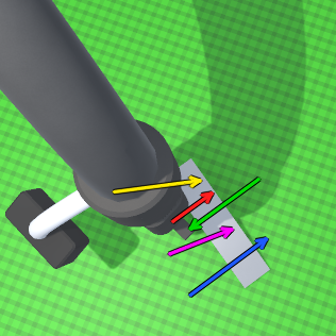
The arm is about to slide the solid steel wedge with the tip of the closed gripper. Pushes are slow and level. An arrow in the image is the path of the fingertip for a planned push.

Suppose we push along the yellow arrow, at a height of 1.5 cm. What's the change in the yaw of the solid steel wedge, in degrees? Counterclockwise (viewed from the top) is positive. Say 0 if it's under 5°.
-28
